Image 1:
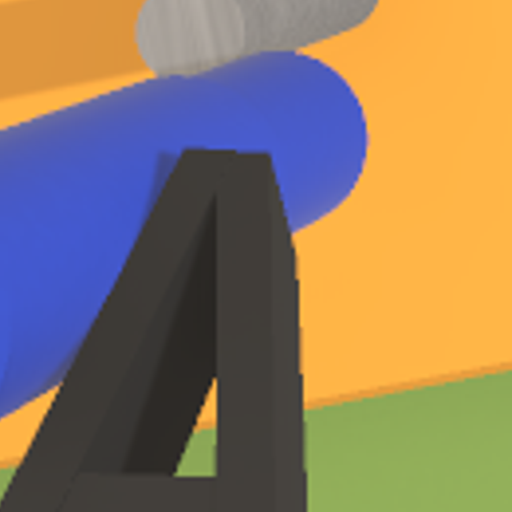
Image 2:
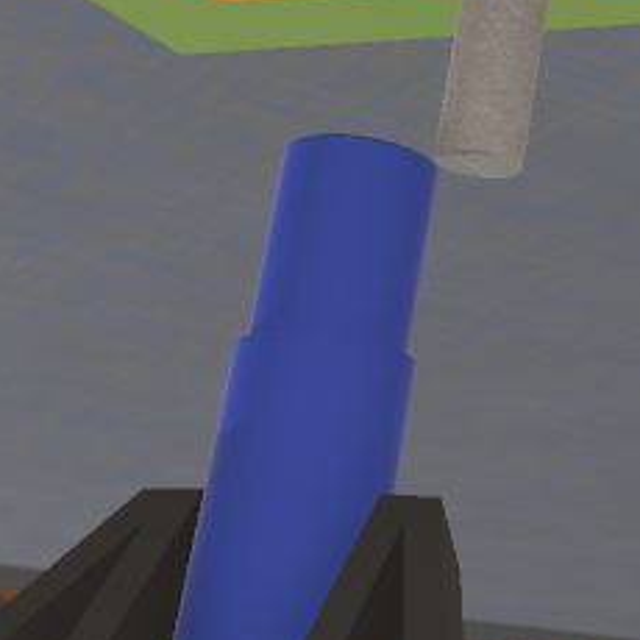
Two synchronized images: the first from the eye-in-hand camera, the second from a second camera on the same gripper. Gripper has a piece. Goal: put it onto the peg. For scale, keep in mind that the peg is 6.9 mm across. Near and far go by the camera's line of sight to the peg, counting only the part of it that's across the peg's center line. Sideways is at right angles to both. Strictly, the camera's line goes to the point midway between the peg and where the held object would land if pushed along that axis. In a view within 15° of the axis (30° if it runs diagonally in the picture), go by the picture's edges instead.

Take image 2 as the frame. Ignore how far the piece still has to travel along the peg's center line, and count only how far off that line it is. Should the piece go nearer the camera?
No

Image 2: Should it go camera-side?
No.

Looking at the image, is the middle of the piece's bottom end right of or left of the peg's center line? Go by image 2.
left
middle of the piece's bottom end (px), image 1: (279, 139)
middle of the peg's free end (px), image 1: (190, 32)
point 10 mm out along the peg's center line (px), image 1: (123, 54)
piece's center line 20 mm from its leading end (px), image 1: (145, 200)
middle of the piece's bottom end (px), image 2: (363, 158)
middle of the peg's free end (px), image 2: (478, 163)
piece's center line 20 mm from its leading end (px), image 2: (316, 409)
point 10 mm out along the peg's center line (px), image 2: (458, 280)
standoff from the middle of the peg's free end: 2.2 mm
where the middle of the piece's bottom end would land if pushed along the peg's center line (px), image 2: (368, 132)
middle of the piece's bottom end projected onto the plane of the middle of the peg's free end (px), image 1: (292, 133)

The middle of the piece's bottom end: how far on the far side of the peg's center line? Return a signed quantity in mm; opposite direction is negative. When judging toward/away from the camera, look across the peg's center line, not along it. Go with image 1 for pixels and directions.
-3.6
